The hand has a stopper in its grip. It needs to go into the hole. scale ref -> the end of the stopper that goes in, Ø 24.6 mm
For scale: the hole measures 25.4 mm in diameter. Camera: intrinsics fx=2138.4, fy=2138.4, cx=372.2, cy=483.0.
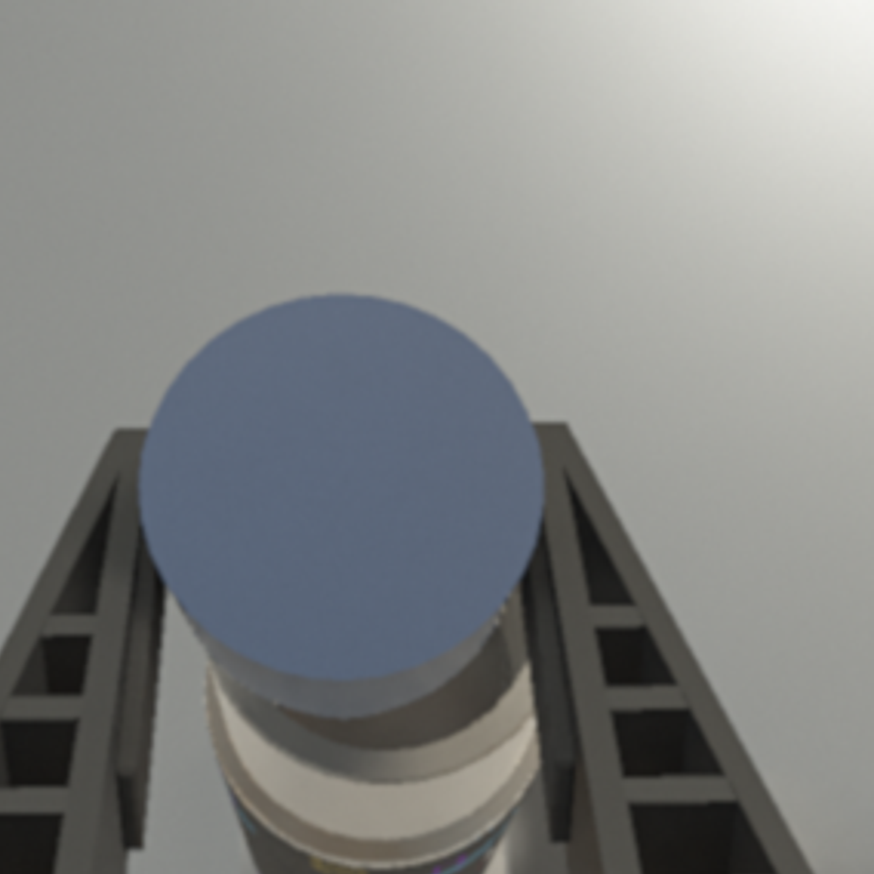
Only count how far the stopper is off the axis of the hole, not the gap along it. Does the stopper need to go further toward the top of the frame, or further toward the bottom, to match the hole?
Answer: Further toward the top

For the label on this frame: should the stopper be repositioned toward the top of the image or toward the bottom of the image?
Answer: Top

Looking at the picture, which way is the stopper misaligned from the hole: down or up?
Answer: Down

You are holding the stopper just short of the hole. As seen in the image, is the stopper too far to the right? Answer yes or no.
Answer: No

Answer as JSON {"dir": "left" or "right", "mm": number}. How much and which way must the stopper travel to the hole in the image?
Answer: {"dir": "right", "mm": 3.4}

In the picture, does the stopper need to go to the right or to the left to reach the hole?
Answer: It needs to go to the right.
